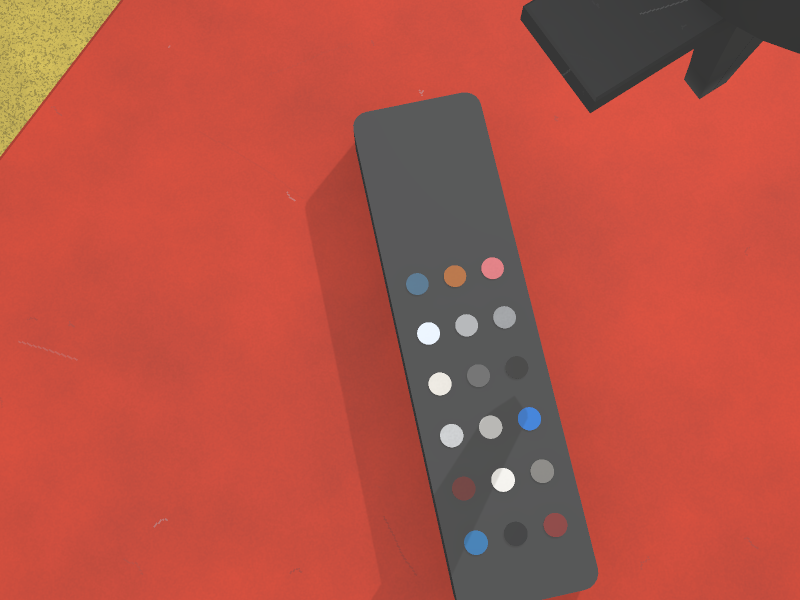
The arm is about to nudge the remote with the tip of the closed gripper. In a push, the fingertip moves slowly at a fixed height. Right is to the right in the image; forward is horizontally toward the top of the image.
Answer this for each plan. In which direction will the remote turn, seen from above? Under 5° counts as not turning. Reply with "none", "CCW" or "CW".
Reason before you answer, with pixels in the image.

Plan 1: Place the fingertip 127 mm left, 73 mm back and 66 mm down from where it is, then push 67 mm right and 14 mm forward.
Center of mass: (467, 343)
Path: (255, 389) to (467, 343)
The line of the push goes through the center of mass.
That leaves almost no lever to turn it.
Answer: none
